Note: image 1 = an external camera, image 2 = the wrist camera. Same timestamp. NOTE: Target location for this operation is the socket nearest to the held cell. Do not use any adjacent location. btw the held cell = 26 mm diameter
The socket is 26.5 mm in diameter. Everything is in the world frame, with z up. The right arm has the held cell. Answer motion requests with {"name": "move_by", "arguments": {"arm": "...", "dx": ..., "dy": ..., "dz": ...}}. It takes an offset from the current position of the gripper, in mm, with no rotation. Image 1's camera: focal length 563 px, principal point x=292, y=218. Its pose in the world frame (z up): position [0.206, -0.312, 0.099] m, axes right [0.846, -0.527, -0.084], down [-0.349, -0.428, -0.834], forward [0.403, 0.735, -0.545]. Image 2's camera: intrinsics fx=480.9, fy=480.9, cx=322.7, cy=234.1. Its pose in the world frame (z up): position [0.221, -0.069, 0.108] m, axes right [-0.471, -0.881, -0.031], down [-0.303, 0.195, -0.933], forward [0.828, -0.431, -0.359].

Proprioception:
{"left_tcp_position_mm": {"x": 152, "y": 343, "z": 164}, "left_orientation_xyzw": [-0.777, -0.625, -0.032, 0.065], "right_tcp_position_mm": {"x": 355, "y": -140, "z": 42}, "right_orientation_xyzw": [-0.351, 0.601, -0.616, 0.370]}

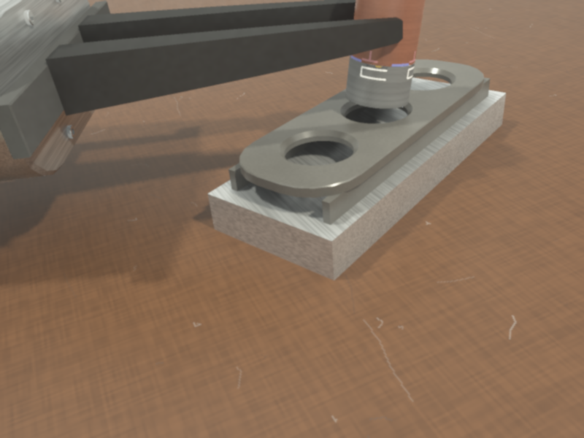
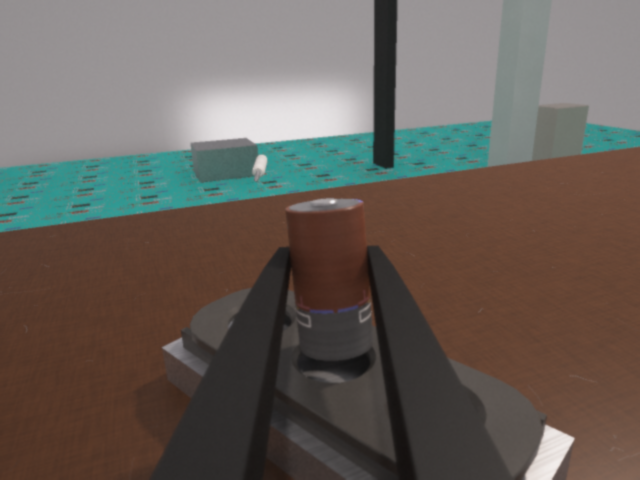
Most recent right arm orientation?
[-0.351, 0.601, -0.616, 0.370]
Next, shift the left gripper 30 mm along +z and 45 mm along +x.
{"name": "move_by", "arguments": {"arm": "left", "dx": 45, "dy": 0, "dz": 30}}
